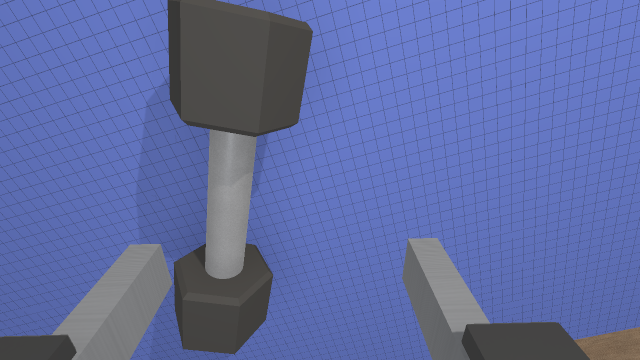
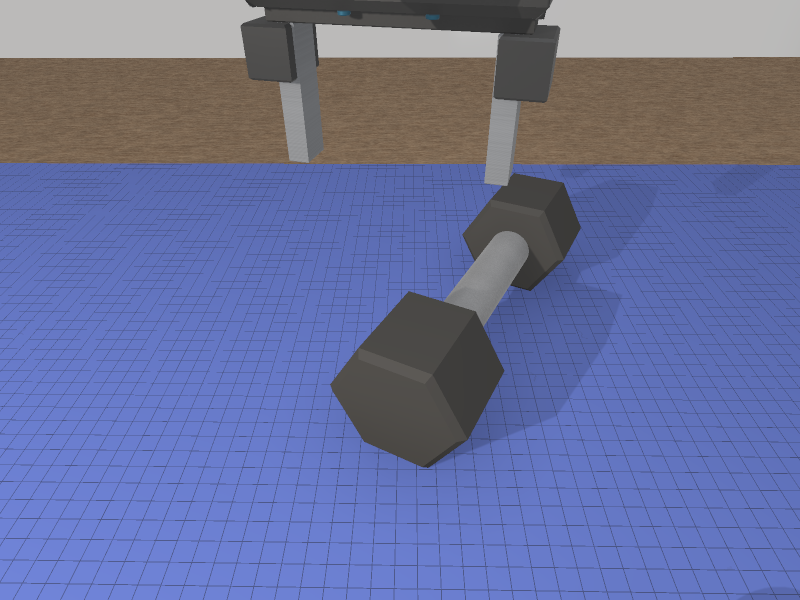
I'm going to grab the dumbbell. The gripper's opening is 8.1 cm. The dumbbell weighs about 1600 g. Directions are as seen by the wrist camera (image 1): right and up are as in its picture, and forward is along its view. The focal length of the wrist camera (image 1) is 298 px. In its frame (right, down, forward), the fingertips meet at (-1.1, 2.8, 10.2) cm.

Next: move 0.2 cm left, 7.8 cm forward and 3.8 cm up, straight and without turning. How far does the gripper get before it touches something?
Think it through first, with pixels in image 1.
Path of the gripper's tip: (286, 260) to (297, 163)
Height above the table: 10.2 cm to 1.5 cm
After 6.3 cm, a finger hits the dumbbell at (220, 195).
Answer: About 6.3 cm
